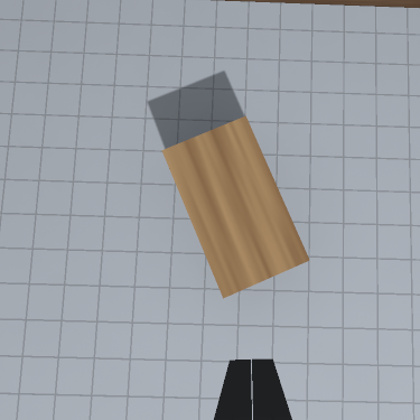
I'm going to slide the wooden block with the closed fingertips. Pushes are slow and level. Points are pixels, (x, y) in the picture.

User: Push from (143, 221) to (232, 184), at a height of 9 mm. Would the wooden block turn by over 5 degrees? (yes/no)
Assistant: yes
